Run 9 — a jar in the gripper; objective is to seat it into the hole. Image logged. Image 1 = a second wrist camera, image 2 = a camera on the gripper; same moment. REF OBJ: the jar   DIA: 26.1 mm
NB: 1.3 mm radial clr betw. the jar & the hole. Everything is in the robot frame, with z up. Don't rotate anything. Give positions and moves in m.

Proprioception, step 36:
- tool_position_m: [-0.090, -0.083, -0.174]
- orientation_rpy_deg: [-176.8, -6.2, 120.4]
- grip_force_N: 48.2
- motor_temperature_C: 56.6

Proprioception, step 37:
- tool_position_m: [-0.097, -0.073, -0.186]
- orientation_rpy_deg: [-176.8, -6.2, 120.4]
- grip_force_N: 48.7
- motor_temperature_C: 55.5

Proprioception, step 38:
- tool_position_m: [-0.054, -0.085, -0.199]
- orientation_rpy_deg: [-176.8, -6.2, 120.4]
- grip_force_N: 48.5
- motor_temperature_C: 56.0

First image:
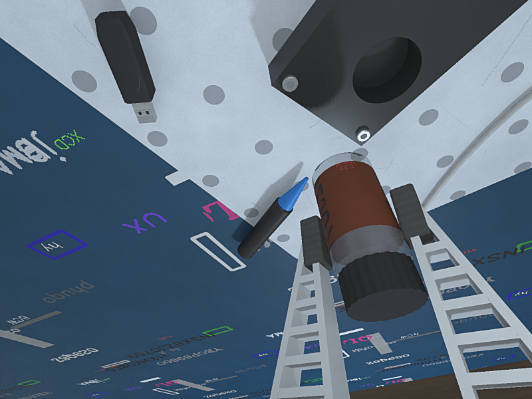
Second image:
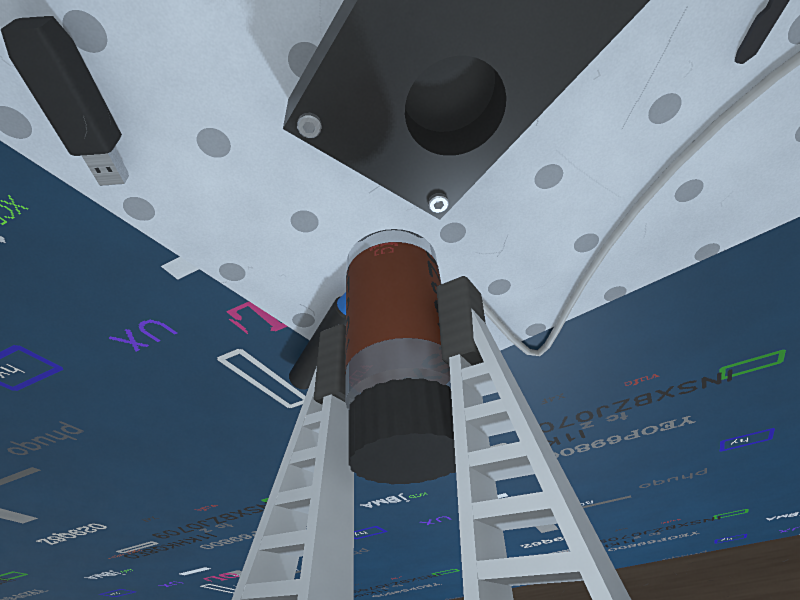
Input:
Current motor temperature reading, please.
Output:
56.0 C

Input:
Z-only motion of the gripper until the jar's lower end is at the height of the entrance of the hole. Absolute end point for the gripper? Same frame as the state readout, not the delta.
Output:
[-0.054, -0.085, -0.225]

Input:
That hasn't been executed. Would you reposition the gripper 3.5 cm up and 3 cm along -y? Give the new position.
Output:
[-0.054, -0.115, -0.164]
